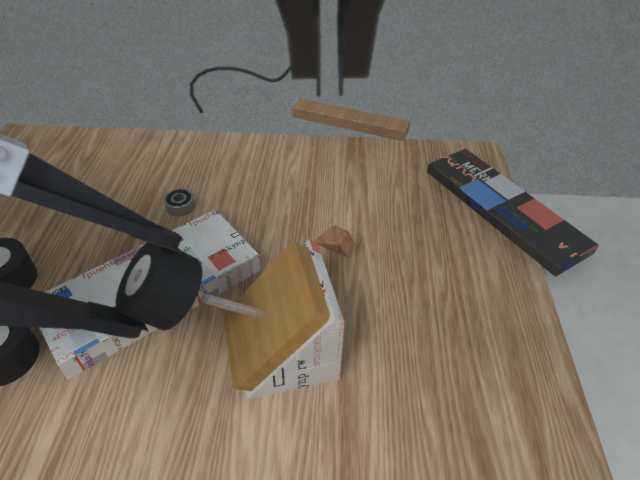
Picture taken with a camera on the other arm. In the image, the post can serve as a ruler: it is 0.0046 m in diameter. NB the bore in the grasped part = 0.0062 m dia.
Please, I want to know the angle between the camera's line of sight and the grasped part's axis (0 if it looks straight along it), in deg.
66
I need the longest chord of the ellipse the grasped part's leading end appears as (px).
79
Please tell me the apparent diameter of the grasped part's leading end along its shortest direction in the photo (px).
32
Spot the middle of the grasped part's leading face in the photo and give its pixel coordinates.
(180, 293)
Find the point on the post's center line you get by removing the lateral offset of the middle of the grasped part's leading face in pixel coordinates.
(178, 291)
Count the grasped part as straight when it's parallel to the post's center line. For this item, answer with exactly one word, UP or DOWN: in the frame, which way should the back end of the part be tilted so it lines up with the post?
DOWN
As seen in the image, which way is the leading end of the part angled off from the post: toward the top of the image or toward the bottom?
bottom
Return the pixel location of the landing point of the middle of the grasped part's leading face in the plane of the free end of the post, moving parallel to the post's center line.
(207, 301)
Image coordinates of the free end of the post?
(205, 298)
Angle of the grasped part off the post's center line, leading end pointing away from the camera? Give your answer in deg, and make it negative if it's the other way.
0
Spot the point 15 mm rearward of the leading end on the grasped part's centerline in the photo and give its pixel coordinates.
(150, 280)
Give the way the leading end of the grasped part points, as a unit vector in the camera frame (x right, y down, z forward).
[0.71, 0.45, 0.55]
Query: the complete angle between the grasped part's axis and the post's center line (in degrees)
8
